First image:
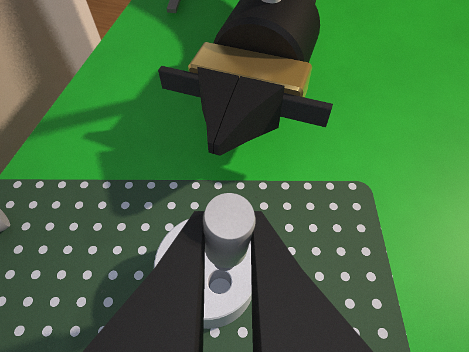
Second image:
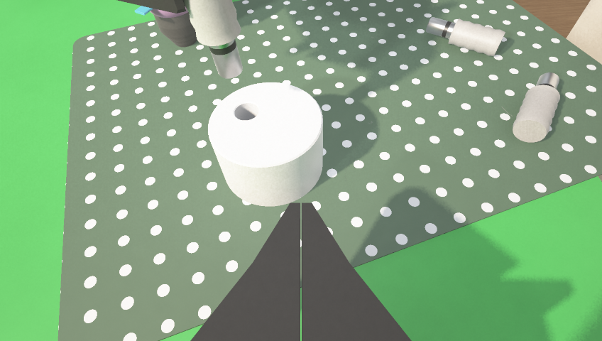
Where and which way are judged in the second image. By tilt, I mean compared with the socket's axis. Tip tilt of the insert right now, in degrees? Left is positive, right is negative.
-2°
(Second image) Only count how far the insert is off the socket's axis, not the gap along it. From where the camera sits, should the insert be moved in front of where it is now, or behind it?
behind
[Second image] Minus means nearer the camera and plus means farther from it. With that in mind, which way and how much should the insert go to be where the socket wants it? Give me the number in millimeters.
+3.3 mm
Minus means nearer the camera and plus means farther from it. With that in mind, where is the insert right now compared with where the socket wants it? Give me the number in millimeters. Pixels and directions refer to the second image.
-3.3 mm
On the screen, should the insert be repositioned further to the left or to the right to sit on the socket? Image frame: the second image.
It should be repositioned further to the right.
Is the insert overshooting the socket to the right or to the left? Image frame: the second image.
left
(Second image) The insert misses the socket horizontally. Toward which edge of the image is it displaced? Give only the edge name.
left
